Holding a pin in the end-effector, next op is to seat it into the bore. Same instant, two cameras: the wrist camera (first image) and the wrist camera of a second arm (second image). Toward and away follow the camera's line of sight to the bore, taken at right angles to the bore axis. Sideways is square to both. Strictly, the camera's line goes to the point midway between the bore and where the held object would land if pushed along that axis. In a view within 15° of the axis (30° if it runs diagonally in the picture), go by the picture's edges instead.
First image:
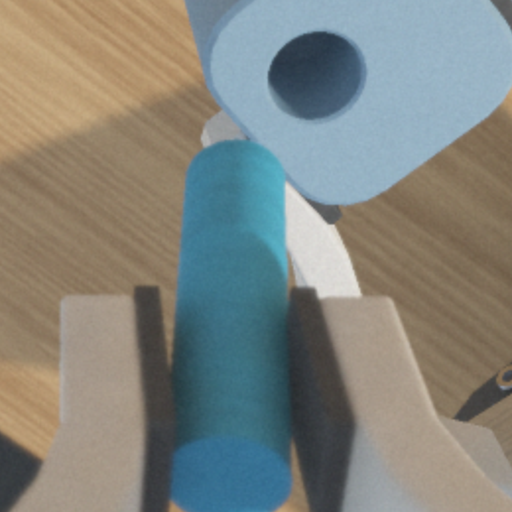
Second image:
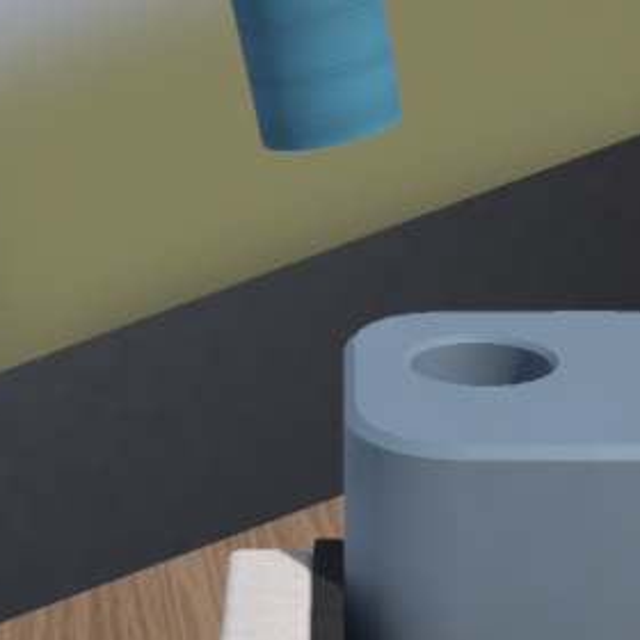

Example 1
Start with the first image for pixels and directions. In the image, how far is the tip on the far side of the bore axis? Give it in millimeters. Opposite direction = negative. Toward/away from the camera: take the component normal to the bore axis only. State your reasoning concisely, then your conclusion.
The first image: tip at [235, 180], bore at [315, 77]
The second image: tip at [331, 128], bore at [480, 359]
Let g be the gap along the axis, d the offset away from the first image's camera, and s the offset to the right in the first image
s ≈ -11.5 mm
In the first image it looks 6.0 mm out along the axis: 0.41 g + 0.91 d + 0.09 s = 6.0
In the second image it looks 16.0 mm out along the axis: 0.94 g - 0.32 d - 0.08 s = 16.0
Solving: g = 16.2 mm, d = 0.4 mm
Answer: 0.4

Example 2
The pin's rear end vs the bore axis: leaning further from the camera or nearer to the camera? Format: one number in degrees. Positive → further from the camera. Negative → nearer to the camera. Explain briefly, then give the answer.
Tip at [235, 180]
30 mm back along its center line: [229, 381]
If it were straight, that would be at [277, 339]
The difference has a component of 28.6 px further from the camera
At about 9.82 px/mm, that's 28.6 / 9.82 = 2.9 mm
Its rear end leans asin(2.9 / 30) = 6° that way, so its tip points nearer to the camera
Answer: 6

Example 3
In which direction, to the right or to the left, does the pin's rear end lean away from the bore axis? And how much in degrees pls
10 deg left
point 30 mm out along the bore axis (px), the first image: [371, 199]
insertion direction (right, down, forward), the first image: [0.01, -0.52, 0.86]
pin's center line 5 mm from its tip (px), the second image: [317, 57]
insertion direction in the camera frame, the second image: [0.01, 0.89, 0.46]
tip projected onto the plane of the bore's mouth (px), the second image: [332, 345]
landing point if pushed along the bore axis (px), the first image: [218, 118]

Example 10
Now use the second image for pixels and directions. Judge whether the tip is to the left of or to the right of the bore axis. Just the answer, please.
left

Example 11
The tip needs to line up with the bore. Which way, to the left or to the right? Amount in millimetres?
11.2 mm right
